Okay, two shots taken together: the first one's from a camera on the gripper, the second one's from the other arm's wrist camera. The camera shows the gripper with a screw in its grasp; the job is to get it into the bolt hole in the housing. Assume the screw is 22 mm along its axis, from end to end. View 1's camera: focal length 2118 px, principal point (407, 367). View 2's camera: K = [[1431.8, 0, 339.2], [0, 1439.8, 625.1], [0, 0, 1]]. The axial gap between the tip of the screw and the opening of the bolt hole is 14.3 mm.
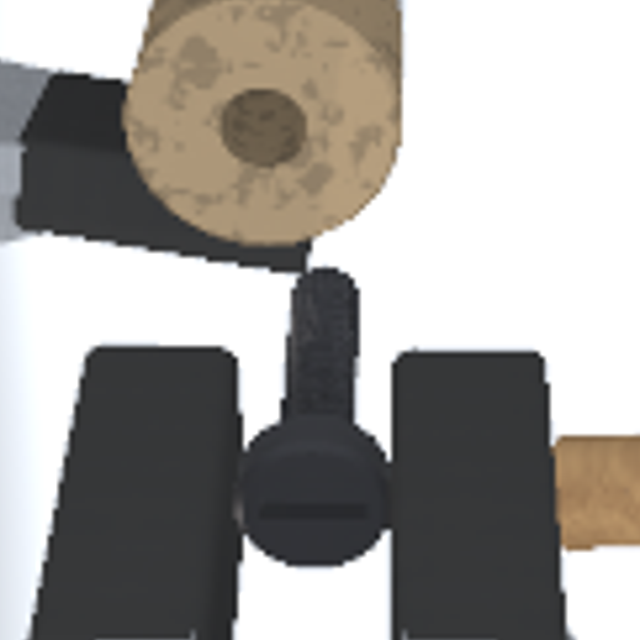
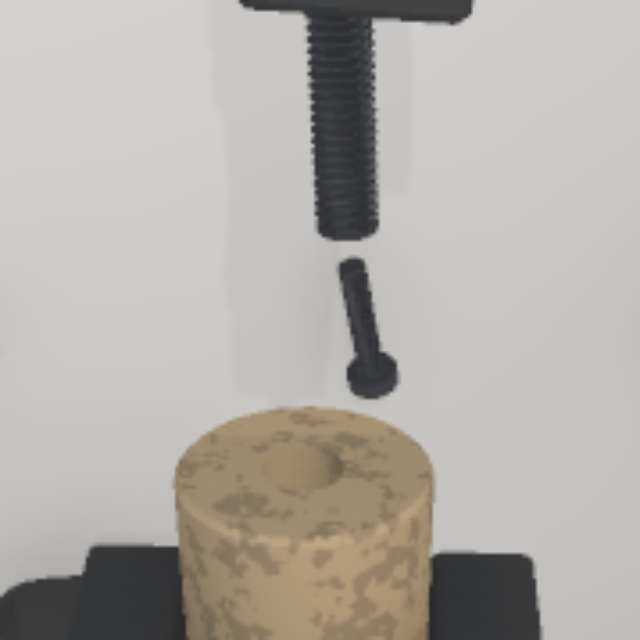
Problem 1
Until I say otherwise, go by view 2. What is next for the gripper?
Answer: Swing the screw's rear end 2 deg to the right, pivoting on its tip. Shift the screw 2.9 mm to the left and 4.6 mm nearer to the camera. Then push it straight in.
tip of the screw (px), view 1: (325, 294)
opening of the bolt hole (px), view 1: (263, 128)
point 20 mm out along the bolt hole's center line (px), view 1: (241, 295)
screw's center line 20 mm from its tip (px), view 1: (314, 493)
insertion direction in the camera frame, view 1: [0.00, -0.55, 0.84]
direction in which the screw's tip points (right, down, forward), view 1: [-0.01, -0.51, 0.86]
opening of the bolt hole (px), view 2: (304, 468)
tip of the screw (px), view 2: (347, 229)
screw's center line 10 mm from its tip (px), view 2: (341, 62)
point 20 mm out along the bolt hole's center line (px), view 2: (298, 165)
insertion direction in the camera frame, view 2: [0.00, 0.79, 0.61]
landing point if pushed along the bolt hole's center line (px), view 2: (347, 432)
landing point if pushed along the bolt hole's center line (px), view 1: (333, 177)
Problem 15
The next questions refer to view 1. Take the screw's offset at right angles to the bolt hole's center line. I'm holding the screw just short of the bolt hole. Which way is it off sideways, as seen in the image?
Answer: Right.
